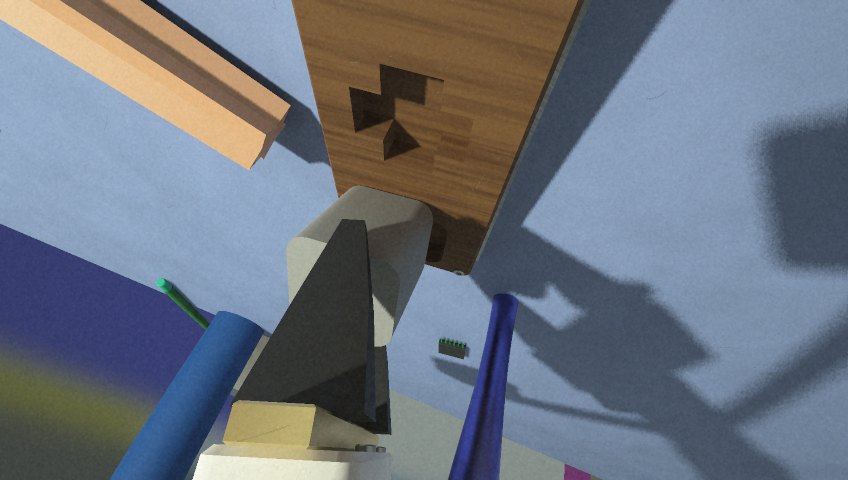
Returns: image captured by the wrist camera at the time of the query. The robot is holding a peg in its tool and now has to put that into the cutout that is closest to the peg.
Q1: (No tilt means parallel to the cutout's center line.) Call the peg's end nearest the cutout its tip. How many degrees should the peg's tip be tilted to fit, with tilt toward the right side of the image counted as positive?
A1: -7°
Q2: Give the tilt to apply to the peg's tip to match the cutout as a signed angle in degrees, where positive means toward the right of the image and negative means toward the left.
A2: -7°
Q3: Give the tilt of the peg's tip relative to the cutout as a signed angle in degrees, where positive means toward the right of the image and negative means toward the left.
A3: +7°
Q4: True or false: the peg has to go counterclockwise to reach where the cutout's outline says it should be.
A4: False.
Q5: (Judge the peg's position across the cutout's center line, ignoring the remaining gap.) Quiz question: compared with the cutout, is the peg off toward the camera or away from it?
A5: Toward it
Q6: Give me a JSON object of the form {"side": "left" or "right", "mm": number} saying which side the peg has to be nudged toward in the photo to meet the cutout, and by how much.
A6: {"side": "right", "mm": 8.4}
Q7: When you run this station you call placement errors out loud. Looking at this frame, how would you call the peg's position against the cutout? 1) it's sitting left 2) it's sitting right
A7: 1
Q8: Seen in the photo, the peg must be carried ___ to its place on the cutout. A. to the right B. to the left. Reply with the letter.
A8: A
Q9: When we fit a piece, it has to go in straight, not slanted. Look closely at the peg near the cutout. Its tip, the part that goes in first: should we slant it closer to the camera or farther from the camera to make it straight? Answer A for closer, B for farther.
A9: A
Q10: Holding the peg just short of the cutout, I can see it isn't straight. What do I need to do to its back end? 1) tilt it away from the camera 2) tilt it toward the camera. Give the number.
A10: 1
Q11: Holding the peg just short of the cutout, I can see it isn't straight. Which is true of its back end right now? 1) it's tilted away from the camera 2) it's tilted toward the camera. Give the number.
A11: 2
